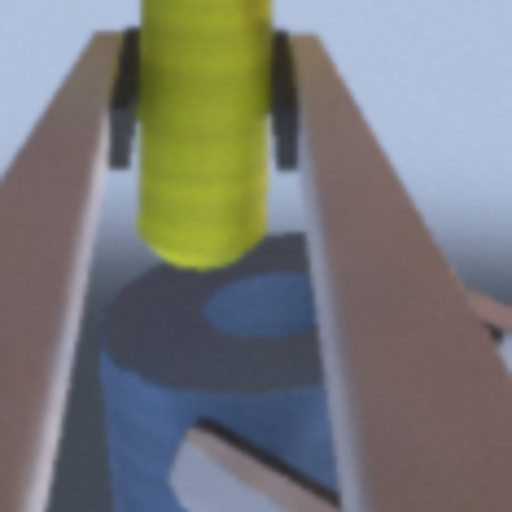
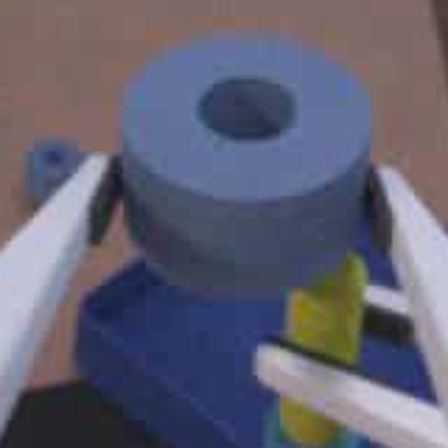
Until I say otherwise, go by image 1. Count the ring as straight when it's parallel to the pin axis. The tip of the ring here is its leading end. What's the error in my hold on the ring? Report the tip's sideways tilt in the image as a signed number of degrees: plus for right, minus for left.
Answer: -7°
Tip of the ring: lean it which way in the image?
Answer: Right
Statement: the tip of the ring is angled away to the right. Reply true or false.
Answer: false
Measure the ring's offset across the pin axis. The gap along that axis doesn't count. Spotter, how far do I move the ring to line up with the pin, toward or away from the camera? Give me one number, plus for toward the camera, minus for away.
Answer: +12 mm
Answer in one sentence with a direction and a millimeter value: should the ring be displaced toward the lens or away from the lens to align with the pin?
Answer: It should be displaced 12 mm toward the lens.
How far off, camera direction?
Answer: 12 mm too far from the camera.
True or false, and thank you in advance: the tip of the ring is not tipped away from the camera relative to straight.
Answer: False
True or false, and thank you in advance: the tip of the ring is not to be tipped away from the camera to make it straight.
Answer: True
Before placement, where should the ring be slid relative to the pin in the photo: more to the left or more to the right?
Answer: It should be slid more to the left.
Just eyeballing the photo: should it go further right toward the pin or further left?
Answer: It should go further left.
